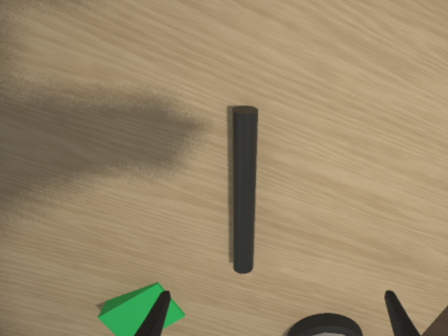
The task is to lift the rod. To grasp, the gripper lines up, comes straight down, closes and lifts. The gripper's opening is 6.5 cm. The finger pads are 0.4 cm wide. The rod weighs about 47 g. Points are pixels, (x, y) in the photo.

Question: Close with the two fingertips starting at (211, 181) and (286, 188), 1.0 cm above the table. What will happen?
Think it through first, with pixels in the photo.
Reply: Way in: clear.
The fingers overlap it by 1.0 cm from their tips.
Width at the pads: 1.9 cm
Once gripped, the pads press on it head-on.
Weight: about 47 g
Center of mass: (244, 197), 1.3 cm horizontally from the middle of where it's gripped
The pads can hold that.
Answer: It's held firmly, and lifts cleanly.
